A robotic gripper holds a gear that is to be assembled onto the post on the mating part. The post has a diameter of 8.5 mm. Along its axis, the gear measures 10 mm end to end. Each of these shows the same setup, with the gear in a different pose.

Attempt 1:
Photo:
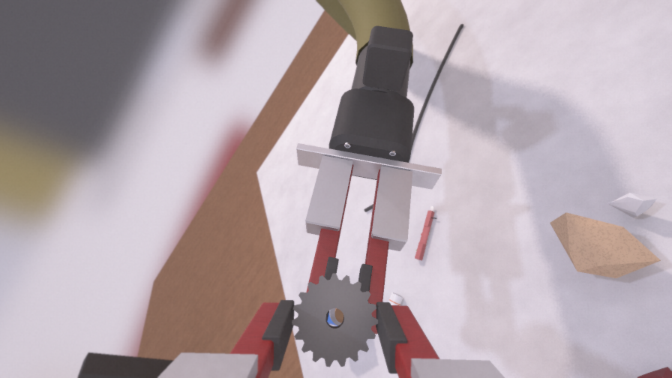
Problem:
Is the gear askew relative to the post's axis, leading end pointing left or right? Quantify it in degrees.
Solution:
0 deg
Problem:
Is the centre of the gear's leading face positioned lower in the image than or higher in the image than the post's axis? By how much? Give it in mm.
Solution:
0.8 mm lower
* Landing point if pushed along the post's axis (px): (334, 315)

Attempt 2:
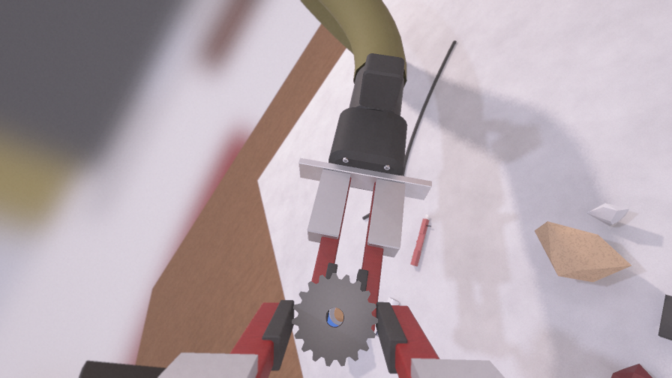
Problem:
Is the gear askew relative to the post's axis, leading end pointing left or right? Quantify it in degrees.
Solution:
0 deg
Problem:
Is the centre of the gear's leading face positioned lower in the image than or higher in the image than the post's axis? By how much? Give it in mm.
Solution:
0.4 mm lower
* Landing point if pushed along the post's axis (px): (334, 314)
